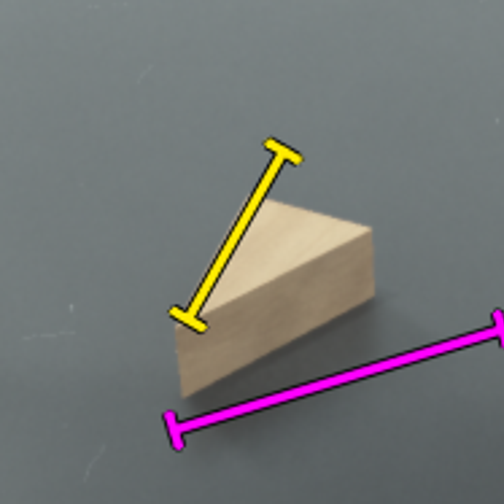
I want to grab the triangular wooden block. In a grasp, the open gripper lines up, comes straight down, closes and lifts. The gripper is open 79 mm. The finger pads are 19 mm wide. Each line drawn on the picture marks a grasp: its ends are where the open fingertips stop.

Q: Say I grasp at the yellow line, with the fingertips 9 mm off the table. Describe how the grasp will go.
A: A finger hits the triangular wooden block on the way in.
